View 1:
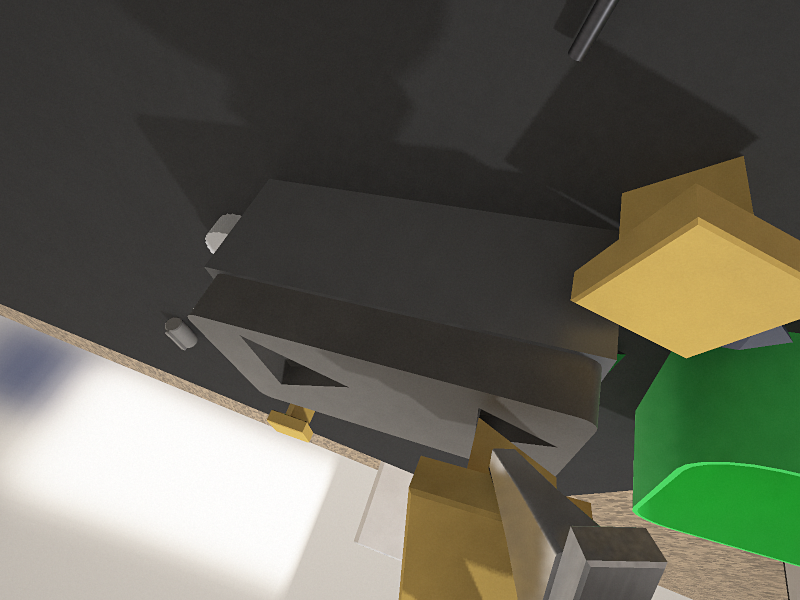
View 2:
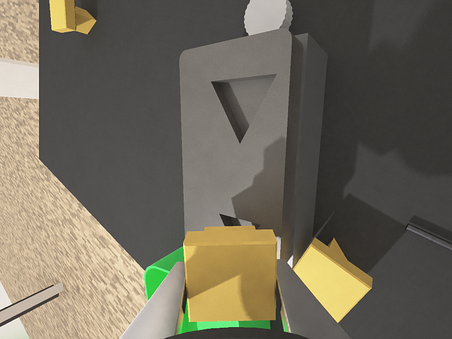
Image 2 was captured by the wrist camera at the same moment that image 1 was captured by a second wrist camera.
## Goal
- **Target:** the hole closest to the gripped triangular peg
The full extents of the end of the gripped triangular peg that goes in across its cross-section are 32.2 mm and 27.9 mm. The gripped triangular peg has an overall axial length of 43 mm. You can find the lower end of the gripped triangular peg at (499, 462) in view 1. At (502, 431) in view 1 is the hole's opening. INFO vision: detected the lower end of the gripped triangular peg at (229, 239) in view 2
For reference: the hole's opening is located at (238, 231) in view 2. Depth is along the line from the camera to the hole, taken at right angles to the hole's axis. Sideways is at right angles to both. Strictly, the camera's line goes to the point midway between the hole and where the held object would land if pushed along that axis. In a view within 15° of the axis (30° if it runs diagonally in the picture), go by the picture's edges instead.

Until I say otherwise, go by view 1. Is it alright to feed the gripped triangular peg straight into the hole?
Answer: Not yet. Swing the gripped triangular peg's tail end 2 deg left and 34 deg away from the camera, pivoting on its leading end. Move the gripped triangular peg 1 mm left. Then guide it straight in.
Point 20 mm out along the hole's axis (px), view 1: (491, 489)
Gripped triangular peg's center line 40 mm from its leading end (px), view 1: (485, 569)
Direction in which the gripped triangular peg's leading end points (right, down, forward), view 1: [0.31, -0.35, 0.89]
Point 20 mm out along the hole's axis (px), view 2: (221, 243)
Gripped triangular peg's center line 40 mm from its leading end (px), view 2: (231, 280)
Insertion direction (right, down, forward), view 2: [0.56, -0.16, 0.81]
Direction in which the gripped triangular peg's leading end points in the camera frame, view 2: [0.00, -0.21, 0.98]
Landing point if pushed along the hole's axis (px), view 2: (238, 233)
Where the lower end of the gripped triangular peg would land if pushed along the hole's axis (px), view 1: (505, 432)
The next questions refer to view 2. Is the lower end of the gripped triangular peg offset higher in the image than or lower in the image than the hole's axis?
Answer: Lower
